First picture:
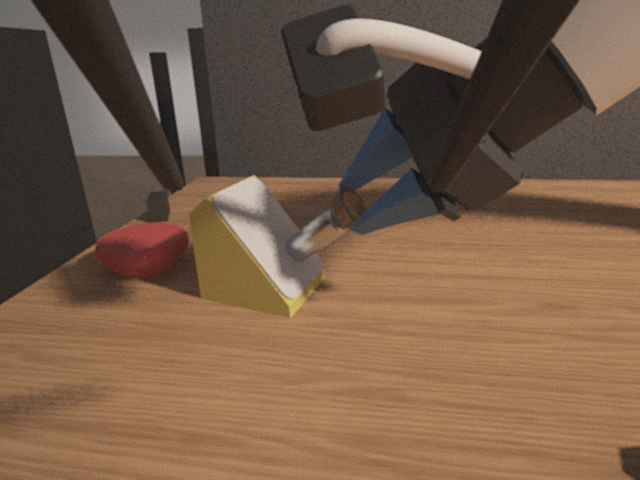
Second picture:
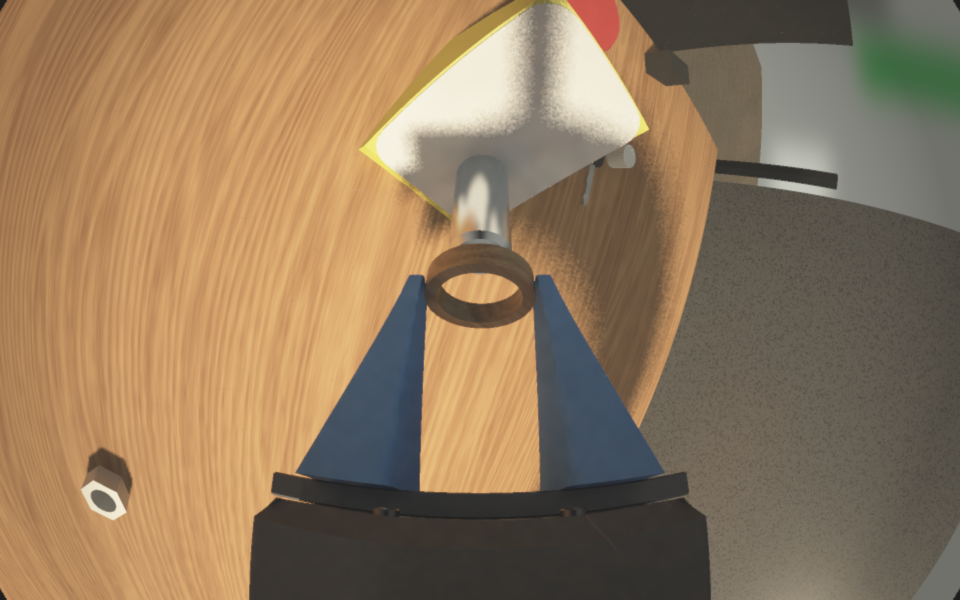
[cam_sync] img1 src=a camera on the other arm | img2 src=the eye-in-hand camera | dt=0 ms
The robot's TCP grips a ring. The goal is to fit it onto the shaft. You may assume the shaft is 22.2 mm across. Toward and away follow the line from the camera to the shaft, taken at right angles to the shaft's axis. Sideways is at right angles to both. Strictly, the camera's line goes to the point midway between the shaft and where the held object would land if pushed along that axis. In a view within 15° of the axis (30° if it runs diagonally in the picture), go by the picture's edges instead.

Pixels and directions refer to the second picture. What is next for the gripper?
It's lined up and straight, so guide it straight on.
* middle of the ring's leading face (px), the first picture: (347, 212)
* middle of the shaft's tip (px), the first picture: (338, 219)
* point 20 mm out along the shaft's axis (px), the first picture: (358, 205)
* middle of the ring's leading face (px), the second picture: (480, 280)
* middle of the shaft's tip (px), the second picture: (480, 257)
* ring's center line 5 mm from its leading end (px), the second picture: (479, 292)
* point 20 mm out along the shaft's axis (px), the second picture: (478, 306)
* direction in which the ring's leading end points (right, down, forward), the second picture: [0.03, -0.82, 0.58]
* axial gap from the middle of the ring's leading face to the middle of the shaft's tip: 9.5 mm
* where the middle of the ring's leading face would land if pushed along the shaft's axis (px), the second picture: (480, 258)
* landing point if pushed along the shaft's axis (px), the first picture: (338, 219)
